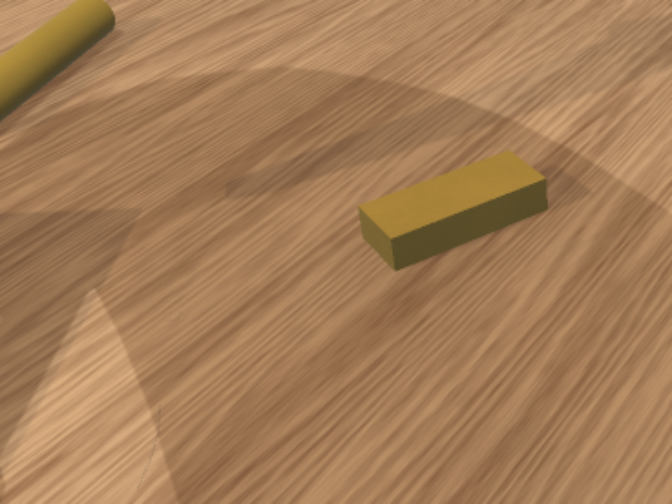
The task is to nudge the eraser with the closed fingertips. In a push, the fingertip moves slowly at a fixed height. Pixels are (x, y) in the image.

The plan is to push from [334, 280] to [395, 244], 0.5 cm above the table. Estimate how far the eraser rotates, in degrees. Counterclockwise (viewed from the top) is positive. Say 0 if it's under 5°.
0
